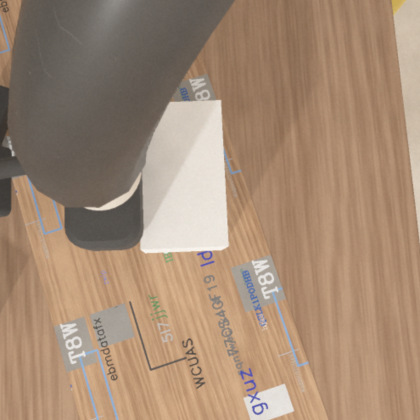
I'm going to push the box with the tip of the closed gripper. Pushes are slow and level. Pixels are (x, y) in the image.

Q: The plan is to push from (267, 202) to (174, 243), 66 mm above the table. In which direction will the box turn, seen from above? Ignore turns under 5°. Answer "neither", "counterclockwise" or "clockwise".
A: clockwise

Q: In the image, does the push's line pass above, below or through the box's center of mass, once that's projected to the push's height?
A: Below it

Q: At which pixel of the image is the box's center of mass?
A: (181, 180)

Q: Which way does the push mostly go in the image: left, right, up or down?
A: left
